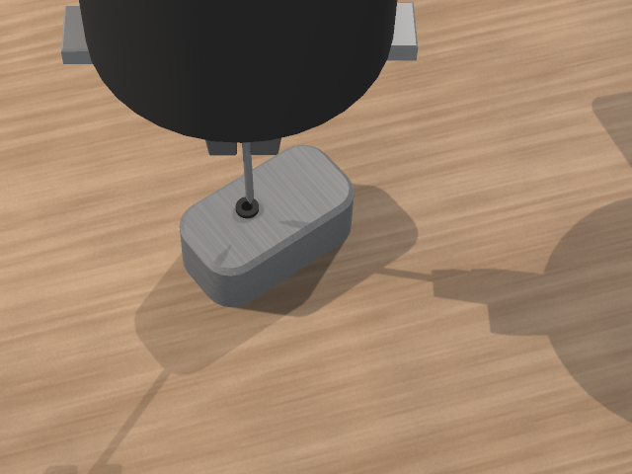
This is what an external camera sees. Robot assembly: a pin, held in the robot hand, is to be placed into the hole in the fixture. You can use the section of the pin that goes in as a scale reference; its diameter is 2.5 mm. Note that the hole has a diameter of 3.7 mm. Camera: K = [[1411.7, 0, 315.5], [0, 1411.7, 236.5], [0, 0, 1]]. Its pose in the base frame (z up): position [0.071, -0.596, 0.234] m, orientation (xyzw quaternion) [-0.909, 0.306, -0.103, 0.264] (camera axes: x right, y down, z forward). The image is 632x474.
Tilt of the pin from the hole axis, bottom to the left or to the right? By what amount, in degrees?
right, 1.3°
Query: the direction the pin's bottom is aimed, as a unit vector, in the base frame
[0.03, 0.00, -1.00]
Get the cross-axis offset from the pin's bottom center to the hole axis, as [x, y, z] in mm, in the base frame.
[1.2, 3.4, 0.0]
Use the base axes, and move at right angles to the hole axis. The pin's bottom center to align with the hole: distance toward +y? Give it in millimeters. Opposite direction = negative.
3
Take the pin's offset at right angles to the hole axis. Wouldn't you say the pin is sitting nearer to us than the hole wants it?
Yes
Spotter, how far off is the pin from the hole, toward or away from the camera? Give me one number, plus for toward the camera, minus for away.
+4 mm
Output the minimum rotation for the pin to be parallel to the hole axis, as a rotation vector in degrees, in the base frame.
[0, 2, 0]
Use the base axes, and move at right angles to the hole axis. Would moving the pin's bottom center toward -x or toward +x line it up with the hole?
+x
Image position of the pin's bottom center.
(250, 203)
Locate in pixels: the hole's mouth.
(247, 206)
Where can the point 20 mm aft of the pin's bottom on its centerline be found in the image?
(247, 166)
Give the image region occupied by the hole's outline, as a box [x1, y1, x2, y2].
[241, 201, 253, 211]
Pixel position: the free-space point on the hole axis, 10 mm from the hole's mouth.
(246, 187)
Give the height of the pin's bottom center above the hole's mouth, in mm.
7 mm
